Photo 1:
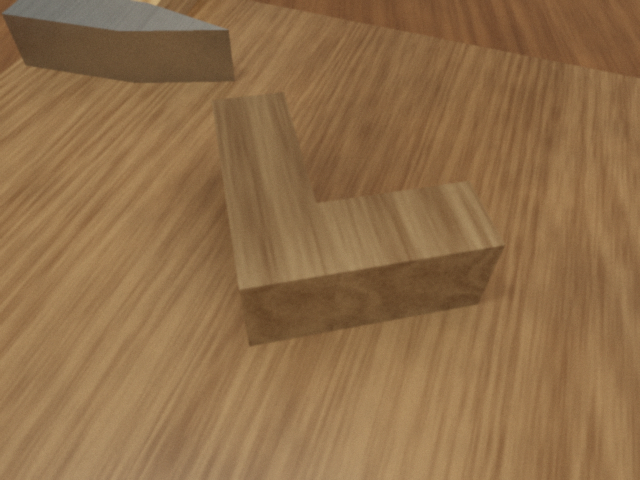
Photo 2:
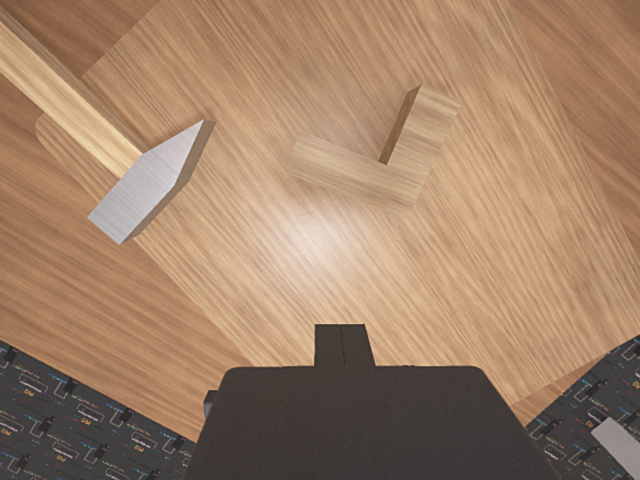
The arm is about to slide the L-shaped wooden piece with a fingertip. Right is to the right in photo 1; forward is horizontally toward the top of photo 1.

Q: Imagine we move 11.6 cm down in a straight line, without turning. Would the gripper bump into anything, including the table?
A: No
